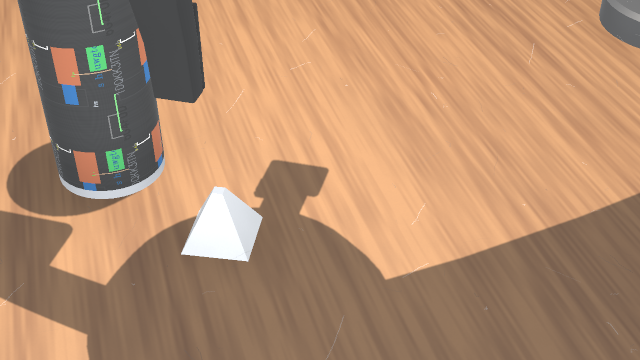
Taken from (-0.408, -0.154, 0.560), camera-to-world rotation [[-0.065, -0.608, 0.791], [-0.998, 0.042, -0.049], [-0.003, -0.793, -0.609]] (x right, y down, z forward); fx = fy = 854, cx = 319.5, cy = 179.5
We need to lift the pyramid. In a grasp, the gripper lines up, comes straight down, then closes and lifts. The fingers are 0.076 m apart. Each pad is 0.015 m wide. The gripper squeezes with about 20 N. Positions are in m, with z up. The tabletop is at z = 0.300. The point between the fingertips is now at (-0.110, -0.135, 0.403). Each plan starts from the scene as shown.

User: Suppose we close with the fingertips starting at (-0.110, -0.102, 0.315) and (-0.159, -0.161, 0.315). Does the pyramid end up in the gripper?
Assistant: No.

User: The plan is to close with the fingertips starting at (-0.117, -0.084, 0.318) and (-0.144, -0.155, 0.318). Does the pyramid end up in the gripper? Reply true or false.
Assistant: false
